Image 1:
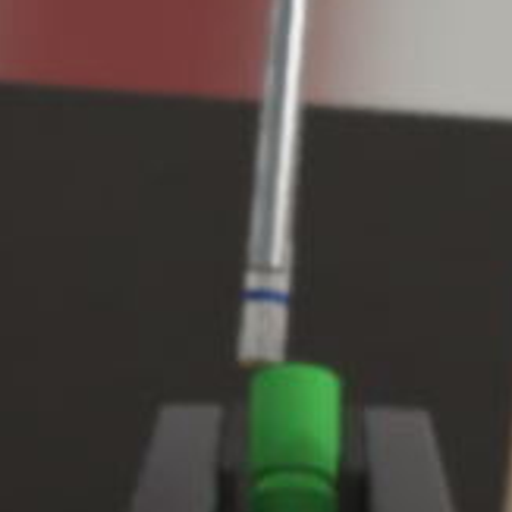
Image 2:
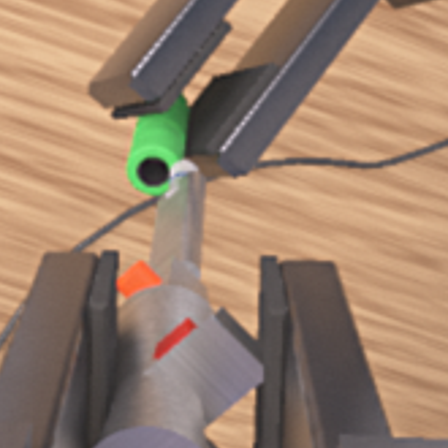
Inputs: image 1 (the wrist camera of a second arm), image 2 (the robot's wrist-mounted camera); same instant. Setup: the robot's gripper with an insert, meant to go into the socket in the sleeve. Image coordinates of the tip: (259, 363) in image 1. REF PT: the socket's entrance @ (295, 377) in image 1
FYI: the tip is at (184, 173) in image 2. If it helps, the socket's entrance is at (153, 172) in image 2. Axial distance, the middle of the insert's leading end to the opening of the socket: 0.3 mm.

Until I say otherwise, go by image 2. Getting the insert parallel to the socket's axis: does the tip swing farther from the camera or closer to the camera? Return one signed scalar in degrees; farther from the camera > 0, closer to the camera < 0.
-5
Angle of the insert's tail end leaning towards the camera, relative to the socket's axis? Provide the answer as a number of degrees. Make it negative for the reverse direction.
5
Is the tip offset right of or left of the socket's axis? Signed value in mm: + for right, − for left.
4.0
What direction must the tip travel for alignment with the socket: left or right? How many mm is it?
4.0 mm left
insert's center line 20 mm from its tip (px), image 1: (279, 136)
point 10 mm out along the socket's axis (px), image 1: (298, 265)
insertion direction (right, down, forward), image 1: [-0.03, 0.91, -0.42]
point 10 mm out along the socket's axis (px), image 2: (147, 205)
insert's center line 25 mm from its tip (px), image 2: (176, 247)
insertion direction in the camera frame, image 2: [0.08, -0.33, 0.94]
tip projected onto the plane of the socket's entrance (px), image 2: (184, 172)
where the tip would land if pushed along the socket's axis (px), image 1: (259, 366)
